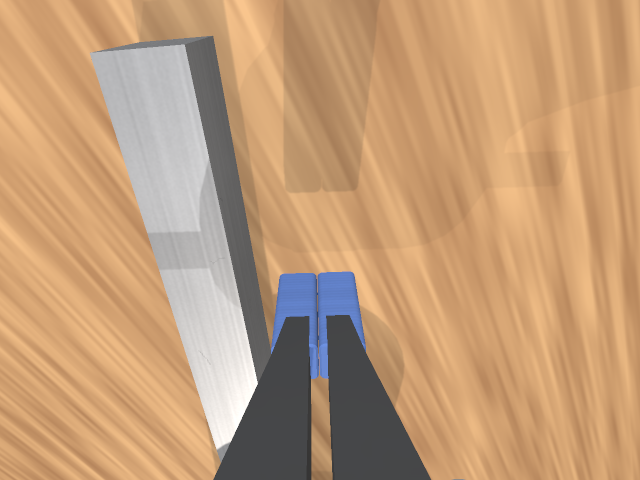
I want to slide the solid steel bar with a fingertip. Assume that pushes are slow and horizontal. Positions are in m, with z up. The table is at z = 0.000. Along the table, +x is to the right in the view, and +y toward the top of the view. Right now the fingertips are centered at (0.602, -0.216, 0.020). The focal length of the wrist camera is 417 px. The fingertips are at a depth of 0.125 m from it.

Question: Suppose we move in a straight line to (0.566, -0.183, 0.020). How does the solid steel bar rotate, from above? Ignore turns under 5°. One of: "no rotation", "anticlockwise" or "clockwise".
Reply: anticlockwise
